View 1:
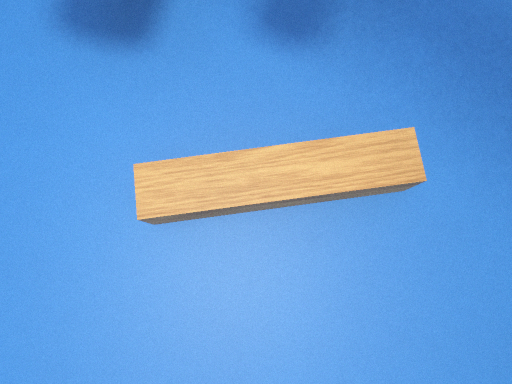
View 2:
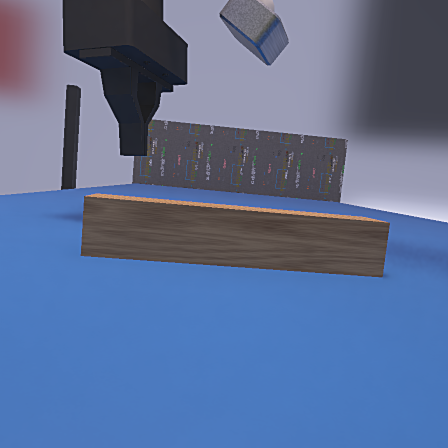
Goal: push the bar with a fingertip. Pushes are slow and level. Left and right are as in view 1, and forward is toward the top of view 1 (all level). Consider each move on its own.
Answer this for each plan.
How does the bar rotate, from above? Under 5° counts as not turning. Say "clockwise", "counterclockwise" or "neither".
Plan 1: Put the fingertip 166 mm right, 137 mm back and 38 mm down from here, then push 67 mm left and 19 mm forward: counterclockwise
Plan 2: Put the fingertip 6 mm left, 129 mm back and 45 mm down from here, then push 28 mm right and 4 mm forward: neither
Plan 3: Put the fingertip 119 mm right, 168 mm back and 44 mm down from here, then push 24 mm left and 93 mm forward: counterclockwise
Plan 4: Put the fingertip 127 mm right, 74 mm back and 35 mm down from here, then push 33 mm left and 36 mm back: clockwise
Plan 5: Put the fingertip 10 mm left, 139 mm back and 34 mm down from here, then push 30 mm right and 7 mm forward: neither
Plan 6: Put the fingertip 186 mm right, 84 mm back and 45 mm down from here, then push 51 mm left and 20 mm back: neither
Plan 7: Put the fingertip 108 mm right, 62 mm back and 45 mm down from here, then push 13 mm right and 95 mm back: clockwise
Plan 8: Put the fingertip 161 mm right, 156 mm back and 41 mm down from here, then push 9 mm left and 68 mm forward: counterclockwise
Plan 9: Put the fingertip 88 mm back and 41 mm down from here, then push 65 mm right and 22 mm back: counterclockwise
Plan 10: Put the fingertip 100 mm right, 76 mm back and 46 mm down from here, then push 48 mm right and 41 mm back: clockwise
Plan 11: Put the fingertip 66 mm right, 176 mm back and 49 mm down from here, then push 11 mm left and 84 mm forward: clockwise
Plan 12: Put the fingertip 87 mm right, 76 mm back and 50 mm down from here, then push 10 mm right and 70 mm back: clockwise
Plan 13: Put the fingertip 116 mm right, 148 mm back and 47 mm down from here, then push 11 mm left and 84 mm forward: counterclockwise
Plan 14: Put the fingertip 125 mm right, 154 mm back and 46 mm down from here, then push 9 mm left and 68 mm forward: counterclockwise
